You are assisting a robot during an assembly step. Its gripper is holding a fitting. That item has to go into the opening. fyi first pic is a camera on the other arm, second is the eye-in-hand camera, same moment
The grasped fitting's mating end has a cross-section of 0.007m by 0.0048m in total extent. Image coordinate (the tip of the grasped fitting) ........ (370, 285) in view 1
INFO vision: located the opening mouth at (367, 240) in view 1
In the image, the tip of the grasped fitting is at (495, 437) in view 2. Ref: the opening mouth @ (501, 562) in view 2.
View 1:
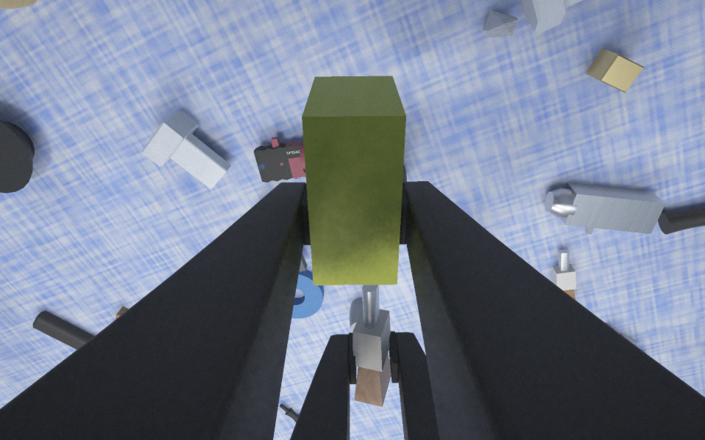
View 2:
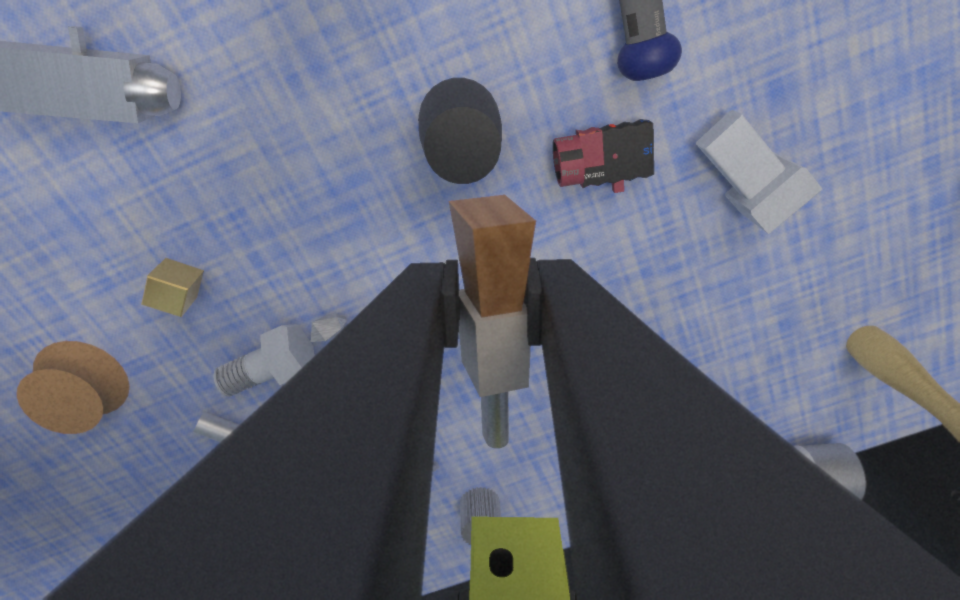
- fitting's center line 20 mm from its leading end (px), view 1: (371, 331)
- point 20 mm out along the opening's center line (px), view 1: (366, 296)
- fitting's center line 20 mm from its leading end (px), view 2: (493, 353)
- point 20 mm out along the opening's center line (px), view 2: (503, 488)
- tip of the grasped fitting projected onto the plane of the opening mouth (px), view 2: (493, 524)
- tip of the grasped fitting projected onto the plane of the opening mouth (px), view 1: (371, 221)
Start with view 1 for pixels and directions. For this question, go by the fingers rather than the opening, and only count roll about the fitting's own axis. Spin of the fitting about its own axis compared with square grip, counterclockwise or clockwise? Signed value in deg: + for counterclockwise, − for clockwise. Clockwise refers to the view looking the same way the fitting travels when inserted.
17
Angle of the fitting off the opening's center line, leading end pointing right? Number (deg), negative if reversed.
-2
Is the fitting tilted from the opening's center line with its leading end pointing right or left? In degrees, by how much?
left, 2 degrees
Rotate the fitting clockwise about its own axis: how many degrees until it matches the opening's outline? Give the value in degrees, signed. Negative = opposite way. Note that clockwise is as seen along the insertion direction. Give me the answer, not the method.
17
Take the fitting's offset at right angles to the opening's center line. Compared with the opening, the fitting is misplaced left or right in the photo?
Right
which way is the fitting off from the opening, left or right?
right
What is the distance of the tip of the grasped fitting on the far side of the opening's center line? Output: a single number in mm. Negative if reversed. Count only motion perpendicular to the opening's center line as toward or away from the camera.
10.1
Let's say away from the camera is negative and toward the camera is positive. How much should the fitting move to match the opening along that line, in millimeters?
+10.1 mm
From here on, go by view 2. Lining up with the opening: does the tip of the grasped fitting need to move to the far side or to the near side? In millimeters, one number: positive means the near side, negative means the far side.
10.0
